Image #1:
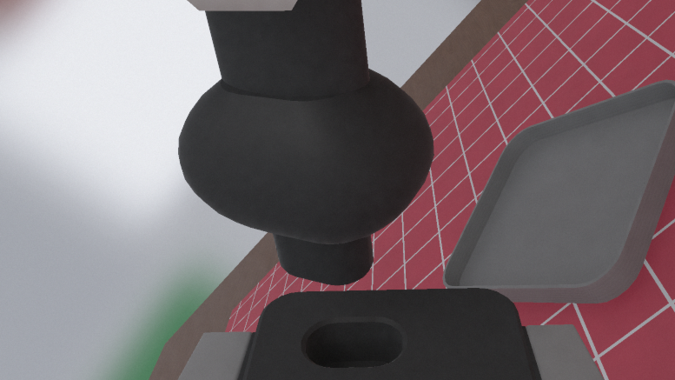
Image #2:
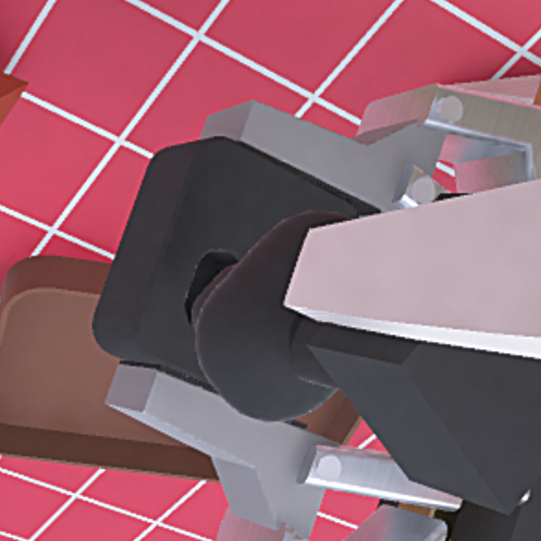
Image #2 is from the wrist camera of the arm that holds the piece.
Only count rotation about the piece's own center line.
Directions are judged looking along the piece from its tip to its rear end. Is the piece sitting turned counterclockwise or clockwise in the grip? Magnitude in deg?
Counterclockwise, 24°
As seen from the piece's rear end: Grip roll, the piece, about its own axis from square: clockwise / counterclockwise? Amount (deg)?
Clockwise, 24°
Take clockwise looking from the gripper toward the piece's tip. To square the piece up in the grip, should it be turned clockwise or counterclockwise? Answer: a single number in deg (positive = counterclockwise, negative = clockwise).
+24
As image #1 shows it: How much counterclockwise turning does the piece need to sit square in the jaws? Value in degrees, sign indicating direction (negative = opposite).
+24
